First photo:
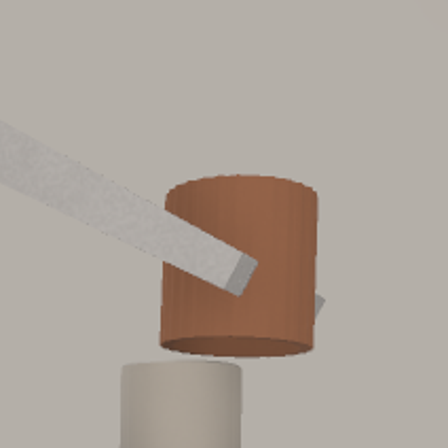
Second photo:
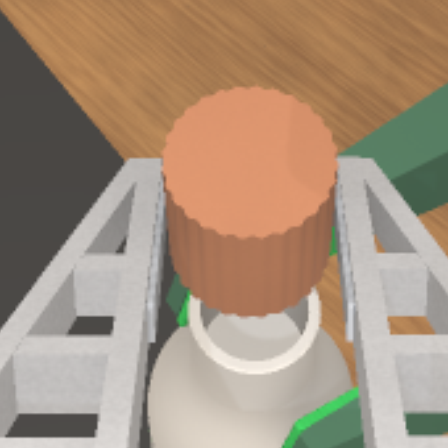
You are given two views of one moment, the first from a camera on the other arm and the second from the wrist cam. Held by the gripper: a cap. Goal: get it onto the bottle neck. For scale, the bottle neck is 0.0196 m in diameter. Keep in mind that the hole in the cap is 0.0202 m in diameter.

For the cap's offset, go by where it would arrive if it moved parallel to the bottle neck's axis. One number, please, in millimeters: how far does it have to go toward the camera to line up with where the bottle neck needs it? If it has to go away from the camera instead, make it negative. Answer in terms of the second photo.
+9.2 mm
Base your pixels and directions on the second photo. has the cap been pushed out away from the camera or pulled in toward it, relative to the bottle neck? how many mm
pushed out away from the camera, 9.2 mm
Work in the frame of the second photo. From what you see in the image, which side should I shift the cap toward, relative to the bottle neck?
The right
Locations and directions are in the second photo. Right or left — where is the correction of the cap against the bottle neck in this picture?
Right
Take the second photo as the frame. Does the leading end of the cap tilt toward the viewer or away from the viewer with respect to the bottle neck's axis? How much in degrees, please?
toward, 1 deg
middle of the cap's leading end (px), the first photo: (235, 347)
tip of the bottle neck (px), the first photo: (181, 366)
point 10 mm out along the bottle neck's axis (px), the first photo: (181, 305)
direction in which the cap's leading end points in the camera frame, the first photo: [-0.04, 1.00, -0.06]
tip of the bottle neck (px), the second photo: (254, 308)
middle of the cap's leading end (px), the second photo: (250, 242)
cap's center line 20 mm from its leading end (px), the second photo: (249, 174)
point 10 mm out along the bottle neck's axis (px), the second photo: (255, 279)
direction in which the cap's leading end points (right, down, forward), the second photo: [0.01, 0.63, 0.77]
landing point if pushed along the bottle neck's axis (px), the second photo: (250, 250)
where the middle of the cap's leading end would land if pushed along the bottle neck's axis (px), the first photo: (235, 364)
